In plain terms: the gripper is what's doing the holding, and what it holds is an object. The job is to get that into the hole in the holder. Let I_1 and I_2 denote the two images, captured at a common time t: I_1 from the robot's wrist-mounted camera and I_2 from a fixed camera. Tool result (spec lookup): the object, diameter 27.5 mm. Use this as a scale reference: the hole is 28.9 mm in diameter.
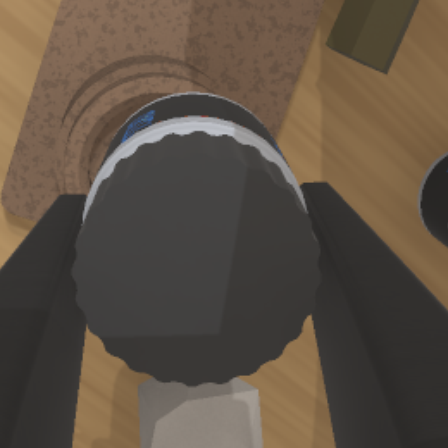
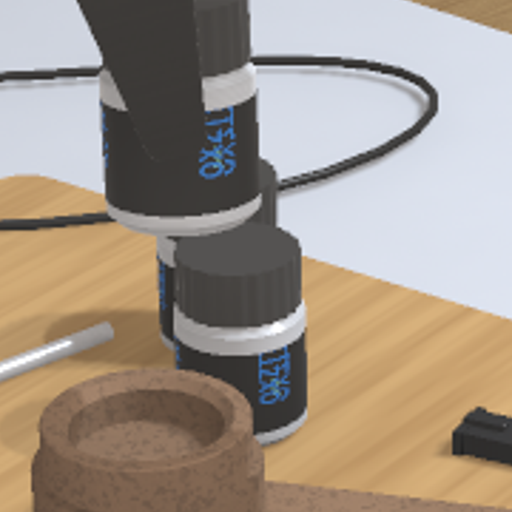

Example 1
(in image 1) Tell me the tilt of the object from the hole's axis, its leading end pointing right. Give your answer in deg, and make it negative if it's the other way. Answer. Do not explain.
6

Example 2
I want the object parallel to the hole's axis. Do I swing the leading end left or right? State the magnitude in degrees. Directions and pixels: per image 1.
6° left

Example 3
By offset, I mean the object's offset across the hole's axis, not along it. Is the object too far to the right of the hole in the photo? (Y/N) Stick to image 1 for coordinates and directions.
Y

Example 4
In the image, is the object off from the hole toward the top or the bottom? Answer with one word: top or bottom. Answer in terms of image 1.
top

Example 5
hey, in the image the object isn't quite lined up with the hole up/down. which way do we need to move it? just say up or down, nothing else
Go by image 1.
down
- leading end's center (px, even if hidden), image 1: x=192, y=179
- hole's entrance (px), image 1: x=158, y=172
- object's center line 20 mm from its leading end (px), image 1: x=194, y=218
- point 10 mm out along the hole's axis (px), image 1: x=162, y=184
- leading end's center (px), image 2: x=184, y=215
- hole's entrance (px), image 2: x=145, y=416
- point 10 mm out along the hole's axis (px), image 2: x=143, y=368
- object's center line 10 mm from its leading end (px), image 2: x=181, y=161
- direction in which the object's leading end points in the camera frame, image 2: [0.02, 0.96, 0.28]
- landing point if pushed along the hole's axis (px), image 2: x=192, y=419
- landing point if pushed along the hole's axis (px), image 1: x=168, y=130

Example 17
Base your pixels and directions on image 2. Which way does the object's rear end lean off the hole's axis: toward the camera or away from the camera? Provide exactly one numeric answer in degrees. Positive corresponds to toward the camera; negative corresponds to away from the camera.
-6

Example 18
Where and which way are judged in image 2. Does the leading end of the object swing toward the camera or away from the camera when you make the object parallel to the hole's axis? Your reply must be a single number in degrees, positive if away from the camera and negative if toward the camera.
6
